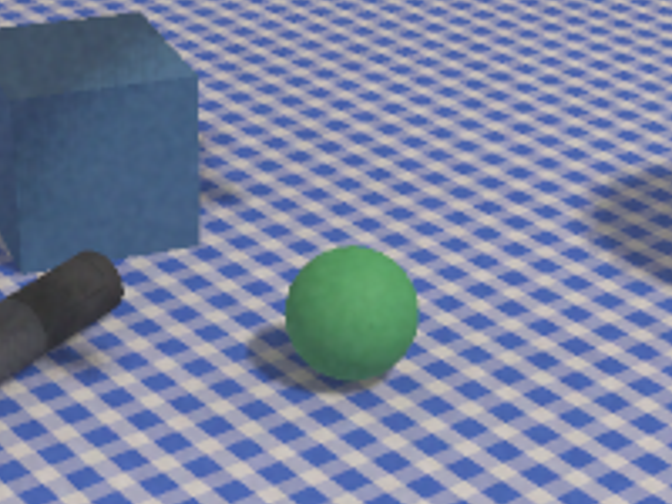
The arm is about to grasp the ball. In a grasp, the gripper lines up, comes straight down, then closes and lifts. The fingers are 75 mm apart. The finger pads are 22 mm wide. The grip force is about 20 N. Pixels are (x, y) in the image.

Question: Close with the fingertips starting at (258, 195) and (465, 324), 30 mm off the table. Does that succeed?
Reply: No.
